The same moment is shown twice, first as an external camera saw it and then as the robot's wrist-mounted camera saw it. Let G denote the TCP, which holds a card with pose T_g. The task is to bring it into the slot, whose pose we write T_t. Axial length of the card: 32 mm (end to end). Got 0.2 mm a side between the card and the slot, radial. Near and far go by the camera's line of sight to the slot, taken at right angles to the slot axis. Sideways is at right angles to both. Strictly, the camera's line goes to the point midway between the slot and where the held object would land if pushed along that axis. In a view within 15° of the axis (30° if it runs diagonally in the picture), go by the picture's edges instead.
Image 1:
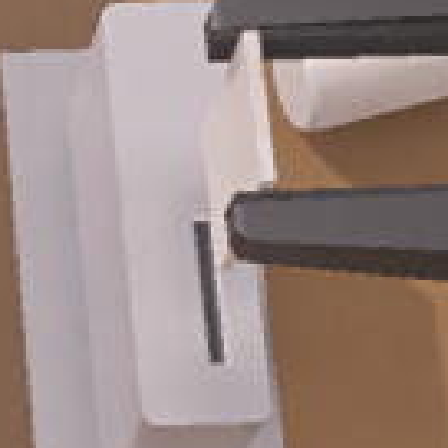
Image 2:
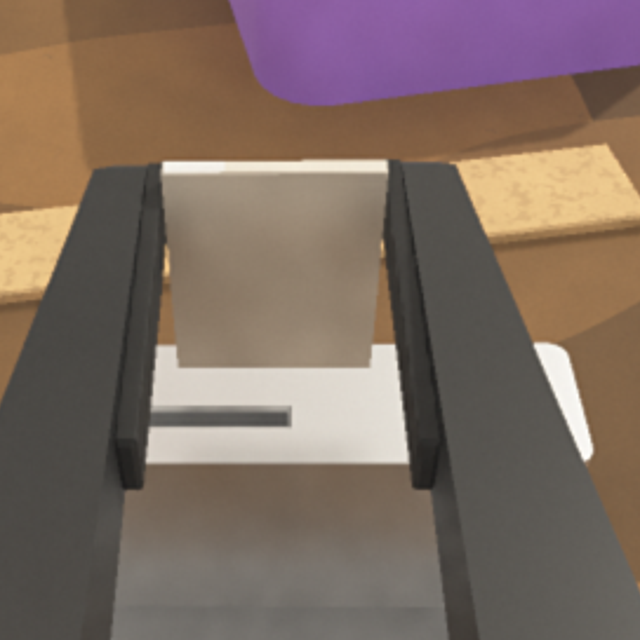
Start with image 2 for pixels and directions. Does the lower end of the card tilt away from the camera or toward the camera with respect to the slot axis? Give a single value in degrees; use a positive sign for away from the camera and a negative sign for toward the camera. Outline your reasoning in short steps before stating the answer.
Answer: If it were straight, the card would be seen about 41° from end-on
It's seen about 41° from end-on
Its tail end leans 41 - 41 = 0°
Answer: 0
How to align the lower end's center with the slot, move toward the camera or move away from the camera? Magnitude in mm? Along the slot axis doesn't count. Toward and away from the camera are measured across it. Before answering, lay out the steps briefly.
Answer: Image 2: lower end at [273, 362], slot at [195, 416]
Image 1: lower end at [215, 200], slot at [210, 290]
Let g be the gap along the axis, d the offset away from image 2's camera, and s the offset to the right in image 2
s ≈ 10.4 mm
In image 2 it looks 5.8 mm out along the axis: 0.62 g + 0.79 d - 0.04 s = 5.8
In image 1 it looks 12.7 mm out along the axis: 0.44 g - 0.49 d + 0.75 s = 12.7
Solving: g = 10.6 mm, d = -0.5 mm
Answer: away, 0.5 mm
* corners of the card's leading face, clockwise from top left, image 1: [200, 131], [214, 130], [230, 272], [217, 272]
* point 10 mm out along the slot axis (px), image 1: [223, 264]
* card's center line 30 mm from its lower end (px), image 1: [257, 111]
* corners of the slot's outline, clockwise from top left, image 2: [104, 409], [287, 408], [287, 424], [102, 424]
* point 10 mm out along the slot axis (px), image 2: [191, 367]
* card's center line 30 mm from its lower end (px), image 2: [274, 180]
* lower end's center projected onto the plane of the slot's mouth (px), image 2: [274, 415]
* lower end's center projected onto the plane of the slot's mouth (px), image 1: [202, 229]
